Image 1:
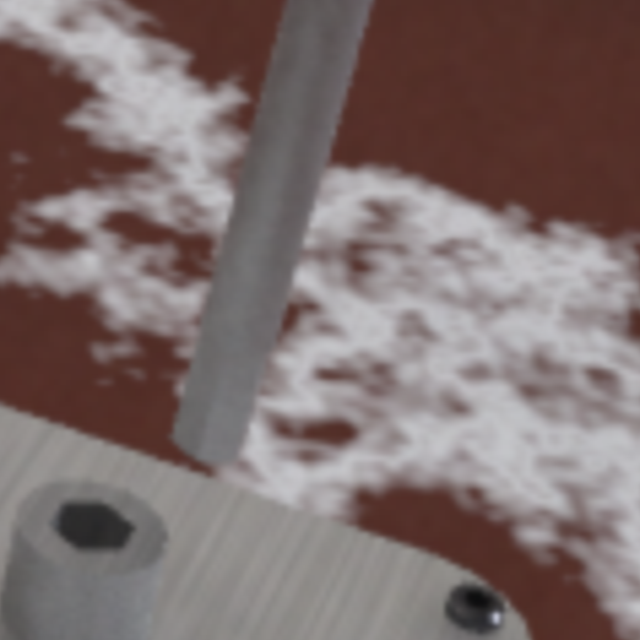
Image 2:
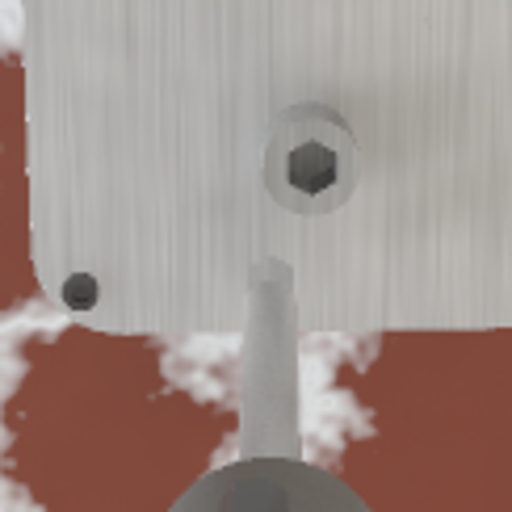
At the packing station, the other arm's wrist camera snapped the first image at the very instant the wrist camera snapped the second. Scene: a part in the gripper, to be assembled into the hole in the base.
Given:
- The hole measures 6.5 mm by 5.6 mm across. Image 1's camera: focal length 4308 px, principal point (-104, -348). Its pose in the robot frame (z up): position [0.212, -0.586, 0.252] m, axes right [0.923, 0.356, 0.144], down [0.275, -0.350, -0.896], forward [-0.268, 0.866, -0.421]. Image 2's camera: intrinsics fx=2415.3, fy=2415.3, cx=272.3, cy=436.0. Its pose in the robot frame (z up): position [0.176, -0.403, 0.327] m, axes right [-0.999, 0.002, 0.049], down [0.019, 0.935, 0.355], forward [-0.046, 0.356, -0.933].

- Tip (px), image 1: (207, 444)
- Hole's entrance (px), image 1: (92, 526)
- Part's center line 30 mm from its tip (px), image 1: (300, 104)
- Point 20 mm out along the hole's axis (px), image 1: (138, 294)
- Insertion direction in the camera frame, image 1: [-0.14, 0.90, 0.42]
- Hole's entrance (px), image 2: (311, 167)
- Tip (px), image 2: (270, 278)
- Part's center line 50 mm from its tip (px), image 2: (270, 437)
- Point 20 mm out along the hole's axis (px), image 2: (324, 216)
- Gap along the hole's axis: 1.4 mm
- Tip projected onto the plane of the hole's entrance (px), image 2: (269, 274)
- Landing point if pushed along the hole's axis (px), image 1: (203, 460)

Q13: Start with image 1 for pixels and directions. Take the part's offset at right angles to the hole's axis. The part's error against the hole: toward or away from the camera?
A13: Away

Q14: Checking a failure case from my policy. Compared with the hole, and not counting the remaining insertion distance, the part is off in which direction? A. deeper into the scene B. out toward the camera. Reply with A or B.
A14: A

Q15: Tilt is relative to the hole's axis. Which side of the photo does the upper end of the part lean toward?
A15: The right.

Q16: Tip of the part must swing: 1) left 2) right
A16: 2

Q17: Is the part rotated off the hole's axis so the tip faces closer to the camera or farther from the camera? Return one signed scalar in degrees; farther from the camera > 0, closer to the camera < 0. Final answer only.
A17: 1
